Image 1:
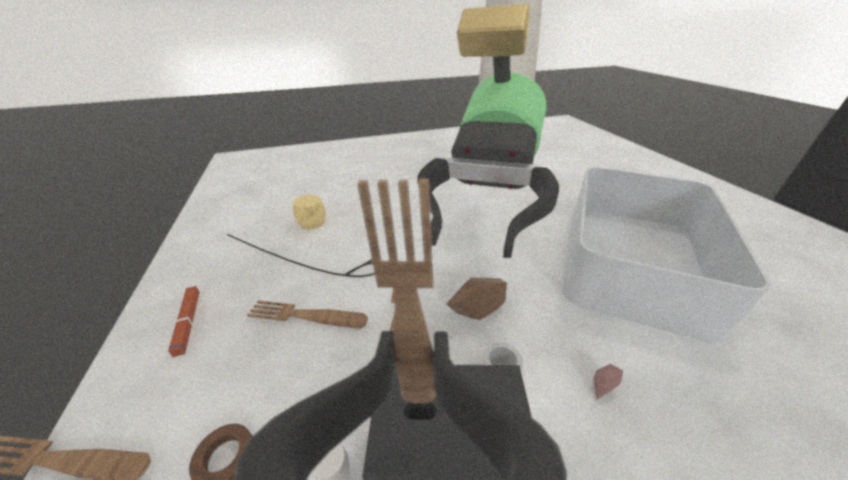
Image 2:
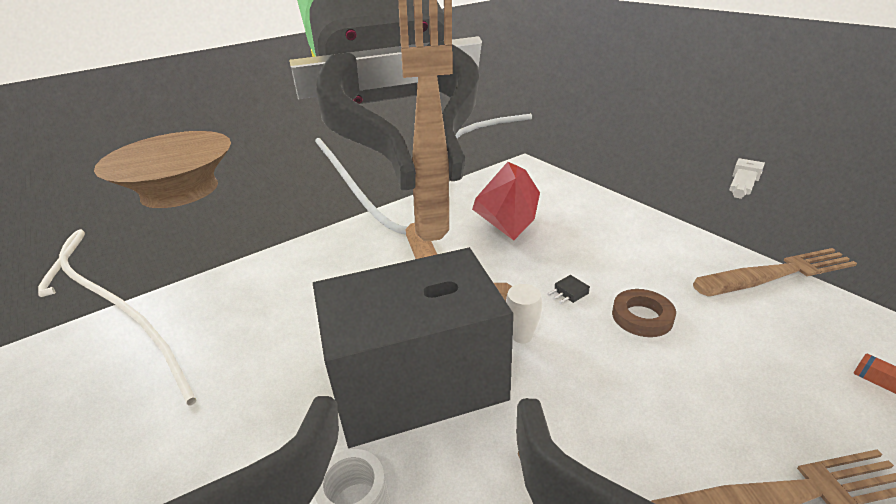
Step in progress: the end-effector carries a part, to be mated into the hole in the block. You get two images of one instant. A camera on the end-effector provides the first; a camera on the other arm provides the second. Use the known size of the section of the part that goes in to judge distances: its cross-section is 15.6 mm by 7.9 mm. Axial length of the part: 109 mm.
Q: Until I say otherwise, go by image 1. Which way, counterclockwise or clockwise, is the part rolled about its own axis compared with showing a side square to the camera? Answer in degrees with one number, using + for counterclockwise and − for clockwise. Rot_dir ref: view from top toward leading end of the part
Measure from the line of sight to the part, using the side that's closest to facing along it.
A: -12
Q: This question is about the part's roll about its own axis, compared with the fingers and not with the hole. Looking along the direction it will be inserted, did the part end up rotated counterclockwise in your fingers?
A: No
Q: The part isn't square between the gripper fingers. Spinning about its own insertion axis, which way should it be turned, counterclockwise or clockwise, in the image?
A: counterclockwise
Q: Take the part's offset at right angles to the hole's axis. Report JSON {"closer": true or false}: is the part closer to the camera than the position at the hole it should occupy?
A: {"closer": true}
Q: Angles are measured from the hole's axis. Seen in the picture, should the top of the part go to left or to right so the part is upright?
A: right
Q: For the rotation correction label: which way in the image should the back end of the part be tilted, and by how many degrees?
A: Right, 2°
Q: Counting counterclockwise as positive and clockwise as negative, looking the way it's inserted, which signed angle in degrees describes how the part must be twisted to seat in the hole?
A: 3°
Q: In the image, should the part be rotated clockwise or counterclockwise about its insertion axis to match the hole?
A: counterclockwise
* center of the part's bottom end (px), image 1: (419, 397)
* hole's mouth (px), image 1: (420, 410)
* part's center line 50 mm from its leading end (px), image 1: (410, 327)
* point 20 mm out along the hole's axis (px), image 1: (419, 390)
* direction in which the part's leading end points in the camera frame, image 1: [0.05, 0.81, 0.59]
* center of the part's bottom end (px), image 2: (432, 238)
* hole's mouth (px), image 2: (440, 289)
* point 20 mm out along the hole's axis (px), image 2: (438, 254)
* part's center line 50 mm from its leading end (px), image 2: (429, 131)
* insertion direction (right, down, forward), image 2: [0.05, 0.82, 0.57]
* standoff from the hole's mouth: 25.2 mm
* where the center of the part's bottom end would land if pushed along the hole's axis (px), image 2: (436, 282)
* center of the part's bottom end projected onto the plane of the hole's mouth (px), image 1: (420, 423)
